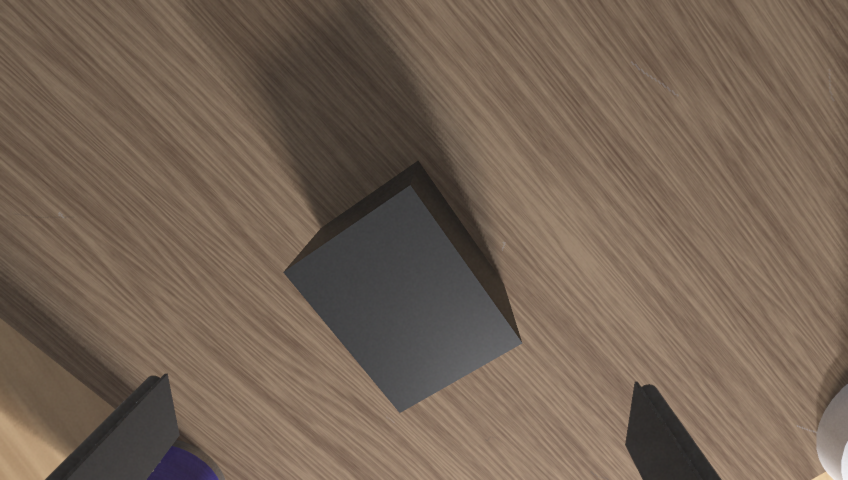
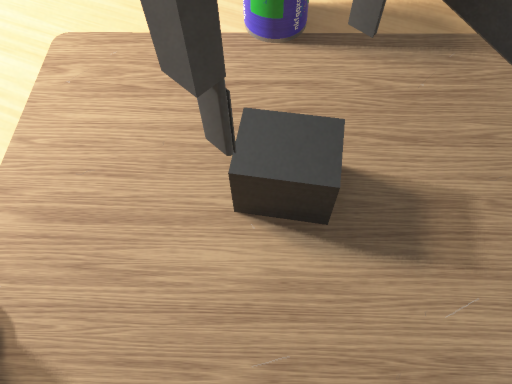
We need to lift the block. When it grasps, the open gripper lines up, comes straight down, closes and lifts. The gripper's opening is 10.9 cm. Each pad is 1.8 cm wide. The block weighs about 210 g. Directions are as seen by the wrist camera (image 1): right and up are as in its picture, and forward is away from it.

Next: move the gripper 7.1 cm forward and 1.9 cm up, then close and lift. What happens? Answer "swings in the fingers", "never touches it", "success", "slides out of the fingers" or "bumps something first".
success

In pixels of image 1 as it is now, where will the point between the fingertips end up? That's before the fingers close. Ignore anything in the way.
[408, 295]
